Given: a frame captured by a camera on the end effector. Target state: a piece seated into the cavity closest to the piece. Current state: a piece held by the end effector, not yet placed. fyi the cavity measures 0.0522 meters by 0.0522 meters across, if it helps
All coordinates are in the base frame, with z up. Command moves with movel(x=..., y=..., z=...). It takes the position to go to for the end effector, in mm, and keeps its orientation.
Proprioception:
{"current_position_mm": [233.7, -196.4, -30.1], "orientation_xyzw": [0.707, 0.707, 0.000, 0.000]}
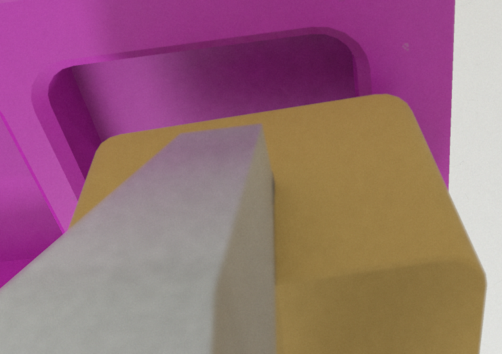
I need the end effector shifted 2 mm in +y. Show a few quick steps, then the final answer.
Now at [233.7, -196.4, -30.1]
Move by [0.0, 2.0, 0.0]
x: 233.7 + 0.0 = 233.7
y: -196.4 + 2.0 = -194.4
z: -30.1 + 0.0 = -30.1
Final answer: movel(x=233.7, y=-194.4, z=-30.1)
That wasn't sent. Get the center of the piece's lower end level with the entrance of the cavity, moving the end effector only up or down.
movel(x=233.7, y=-196.4, z=-38.4)
